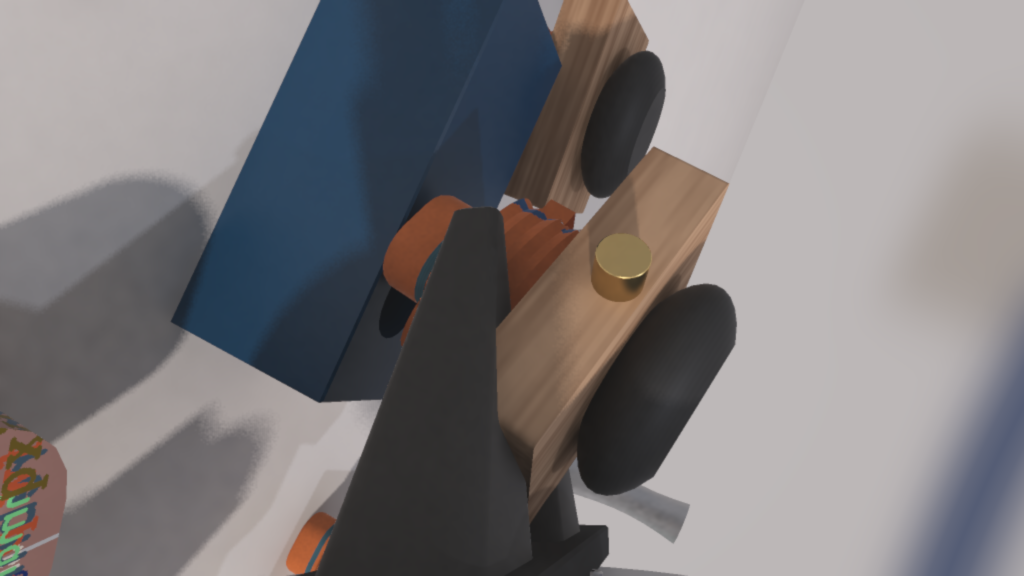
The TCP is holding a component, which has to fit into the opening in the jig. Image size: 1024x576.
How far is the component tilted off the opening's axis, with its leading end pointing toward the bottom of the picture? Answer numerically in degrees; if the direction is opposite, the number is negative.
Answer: -7
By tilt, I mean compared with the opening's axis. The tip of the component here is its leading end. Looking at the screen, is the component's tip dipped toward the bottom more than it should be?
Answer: No
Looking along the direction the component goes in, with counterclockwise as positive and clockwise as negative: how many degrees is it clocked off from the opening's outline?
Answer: -29°
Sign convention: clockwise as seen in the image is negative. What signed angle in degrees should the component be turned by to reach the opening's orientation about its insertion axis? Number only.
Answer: 29
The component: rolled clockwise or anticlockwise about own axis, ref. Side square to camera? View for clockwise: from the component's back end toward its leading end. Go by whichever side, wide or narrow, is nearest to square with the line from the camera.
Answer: clockwise
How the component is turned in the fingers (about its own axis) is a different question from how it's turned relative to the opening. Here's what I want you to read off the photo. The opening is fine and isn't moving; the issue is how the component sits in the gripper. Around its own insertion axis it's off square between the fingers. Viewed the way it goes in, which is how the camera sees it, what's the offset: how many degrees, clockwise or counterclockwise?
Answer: 21 degrees clockwise
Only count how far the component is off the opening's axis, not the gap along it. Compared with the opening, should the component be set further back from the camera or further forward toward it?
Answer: Further back
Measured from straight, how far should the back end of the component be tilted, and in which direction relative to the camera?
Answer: 2°, away from the camera
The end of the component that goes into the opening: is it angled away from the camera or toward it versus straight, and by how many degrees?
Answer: Away from the camera, 2°
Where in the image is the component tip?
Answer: (419, 238)
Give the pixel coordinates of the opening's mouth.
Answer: (408, 289)
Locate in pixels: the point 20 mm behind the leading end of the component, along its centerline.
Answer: (524, 304)
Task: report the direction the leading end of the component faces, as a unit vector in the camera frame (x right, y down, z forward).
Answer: [-0.81, -0.50, 0.31]
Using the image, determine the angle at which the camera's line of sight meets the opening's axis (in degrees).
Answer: 66
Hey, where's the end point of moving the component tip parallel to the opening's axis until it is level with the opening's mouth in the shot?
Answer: (413, 235)
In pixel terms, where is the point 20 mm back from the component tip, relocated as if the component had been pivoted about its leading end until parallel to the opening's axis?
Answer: (534, 289)
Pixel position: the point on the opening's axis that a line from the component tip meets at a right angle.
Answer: (414, 292)
